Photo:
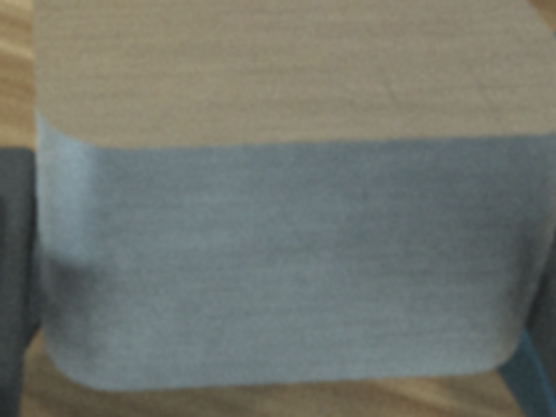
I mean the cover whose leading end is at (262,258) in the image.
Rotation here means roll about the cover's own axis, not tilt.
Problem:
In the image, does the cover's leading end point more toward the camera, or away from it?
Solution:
Away
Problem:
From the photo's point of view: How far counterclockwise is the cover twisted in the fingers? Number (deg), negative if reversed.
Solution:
4
